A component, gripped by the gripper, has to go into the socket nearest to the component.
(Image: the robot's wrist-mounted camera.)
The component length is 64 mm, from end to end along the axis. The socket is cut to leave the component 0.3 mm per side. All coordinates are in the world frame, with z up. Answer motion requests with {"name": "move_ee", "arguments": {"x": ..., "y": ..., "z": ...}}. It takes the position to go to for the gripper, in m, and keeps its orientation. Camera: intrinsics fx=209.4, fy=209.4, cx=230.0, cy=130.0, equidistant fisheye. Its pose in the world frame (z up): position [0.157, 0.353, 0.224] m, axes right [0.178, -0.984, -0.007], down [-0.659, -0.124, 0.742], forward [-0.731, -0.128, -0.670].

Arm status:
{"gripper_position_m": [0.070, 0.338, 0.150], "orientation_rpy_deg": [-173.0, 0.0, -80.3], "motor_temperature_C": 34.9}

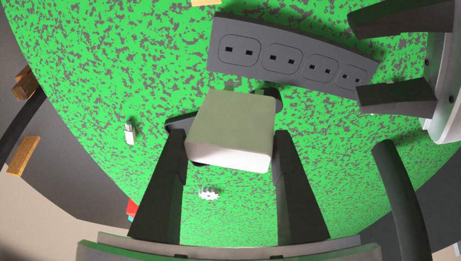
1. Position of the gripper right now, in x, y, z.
[0.070, 0.338, 0.150]
